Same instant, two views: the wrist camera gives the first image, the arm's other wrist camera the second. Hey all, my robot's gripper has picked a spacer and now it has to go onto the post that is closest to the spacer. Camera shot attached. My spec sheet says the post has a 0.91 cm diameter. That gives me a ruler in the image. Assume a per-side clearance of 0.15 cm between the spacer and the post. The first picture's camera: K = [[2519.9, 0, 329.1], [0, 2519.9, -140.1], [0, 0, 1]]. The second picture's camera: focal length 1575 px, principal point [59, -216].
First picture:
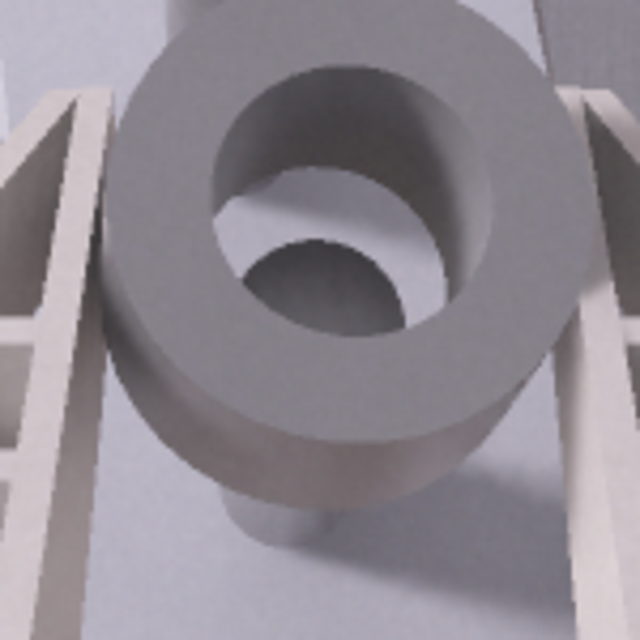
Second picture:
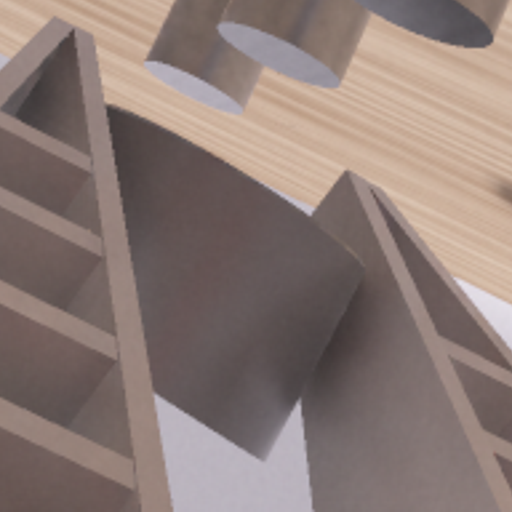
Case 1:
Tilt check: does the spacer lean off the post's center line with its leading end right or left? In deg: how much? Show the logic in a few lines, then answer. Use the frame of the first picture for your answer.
Leading end at [319, 288]
10 mm back along its center line: [343, 223]
If it were straight, that would be at [330, 234]
The difference has a component of 13.1 px right
At about 22.87 px/mm, that's 13.1 / 22.87 = 0.6 mm
Its tail end leans asin(0.6 / 10) = 3° that way, so its leading end points left
Final answer: left, 3 degrees

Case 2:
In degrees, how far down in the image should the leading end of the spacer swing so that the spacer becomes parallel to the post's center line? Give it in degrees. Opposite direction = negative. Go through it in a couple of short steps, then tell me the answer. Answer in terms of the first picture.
Leading end at [319, 288]
10 mm back along its center line: [343, 223]
If it were straight, that would be at [330, 234]
The difference has a component of 11.7 px up in the image
At about 22.36 px/mm, that's 11.7 / 22.36 = 0.5 mm
Its tail end leans asin(0.5 / 10) = 3° that way, so its leading end points down in the image
Final answer: -3
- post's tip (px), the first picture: [316, 327]
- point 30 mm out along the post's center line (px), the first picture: [349, 158]
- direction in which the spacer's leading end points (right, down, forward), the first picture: [-0.11, 0.44, 0.89]
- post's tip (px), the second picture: [278, 55]
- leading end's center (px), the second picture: [224, 183]
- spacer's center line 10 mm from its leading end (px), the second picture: [147, 320]
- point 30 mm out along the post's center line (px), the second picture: [78, 484]
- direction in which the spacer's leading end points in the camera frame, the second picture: [0.52, -0.81, 0.27]
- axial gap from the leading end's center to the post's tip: 9.4 mm
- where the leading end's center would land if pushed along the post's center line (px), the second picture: [282, 57]
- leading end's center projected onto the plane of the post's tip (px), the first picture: [311, 332]

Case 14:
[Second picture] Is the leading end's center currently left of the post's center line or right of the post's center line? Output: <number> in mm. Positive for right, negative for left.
0.3
